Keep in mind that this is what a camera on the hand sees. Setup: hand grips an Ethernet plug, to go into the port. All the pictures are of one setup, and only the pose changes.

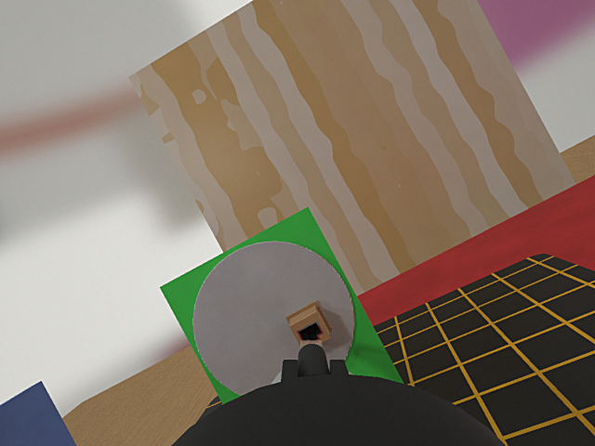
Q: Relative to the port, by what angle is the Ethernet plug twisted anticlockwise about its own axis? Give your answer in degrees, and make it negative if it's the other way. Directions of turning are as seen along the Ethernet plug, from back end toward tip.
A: -28.5
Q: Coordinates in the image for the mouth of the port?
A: (310, 332)

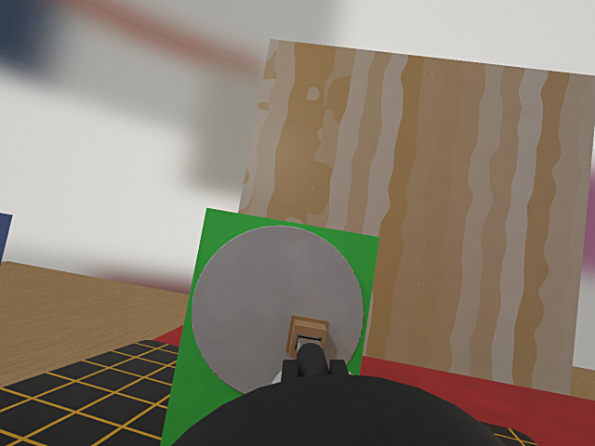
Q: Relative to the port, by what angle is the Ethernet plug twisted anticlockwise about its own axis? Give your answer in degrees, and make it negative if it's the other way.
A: 0.0
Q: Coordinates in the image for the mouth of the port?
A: (308, 343)

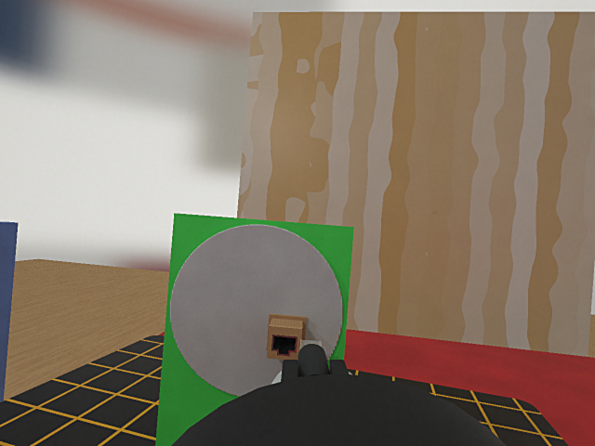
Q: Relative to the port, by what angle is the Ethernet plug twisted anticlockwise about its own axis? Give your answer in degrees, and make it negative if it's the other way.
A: 0.5
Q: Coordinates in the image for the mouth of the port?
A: (284, 343)

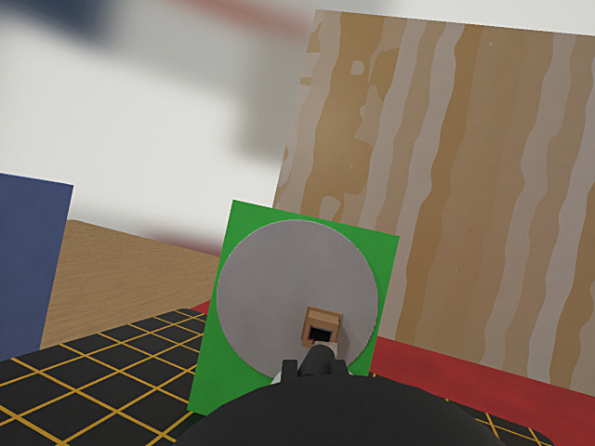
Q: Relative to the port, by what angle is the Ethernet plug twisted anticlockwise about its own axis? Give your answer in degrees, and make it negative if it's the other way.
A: 12.6
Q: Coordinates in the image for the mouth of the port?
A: (320, 335)

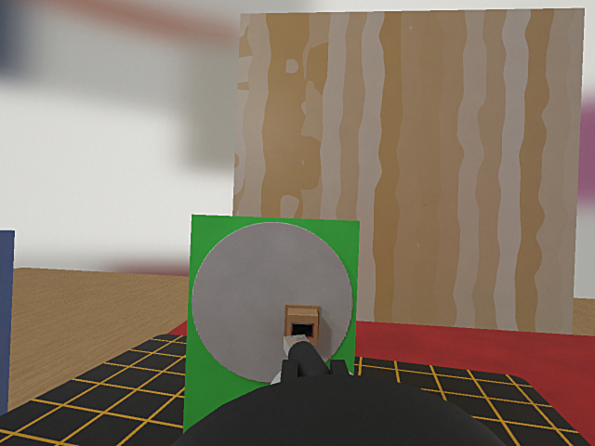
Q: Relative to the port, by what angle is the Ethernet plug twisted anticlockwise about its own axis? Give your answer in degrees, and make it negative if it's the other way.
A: 2.3
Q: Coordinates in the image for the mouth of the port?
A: (302, 330)

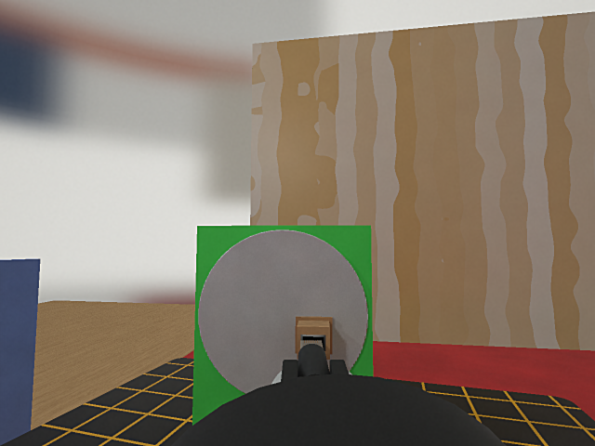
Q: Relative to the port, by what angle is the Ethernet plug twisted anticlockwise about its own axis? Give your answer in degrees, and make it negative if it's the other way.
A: 0.0
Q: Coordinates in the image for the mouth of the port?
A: (313, 342)

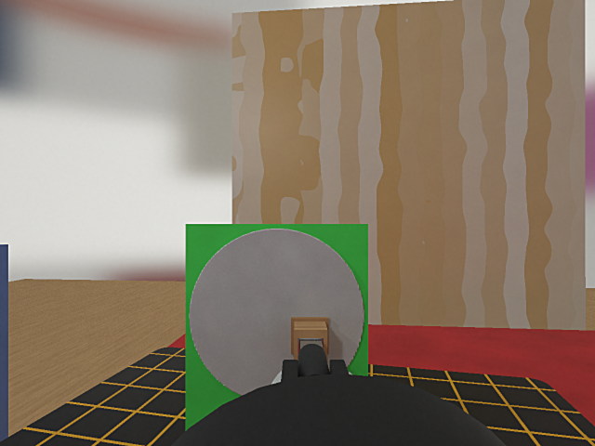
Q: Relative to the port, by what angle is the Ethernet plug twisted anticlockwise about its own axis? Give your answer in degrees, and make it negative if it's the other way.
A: 0.0
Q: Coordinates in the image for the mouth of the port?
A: (310, 346)
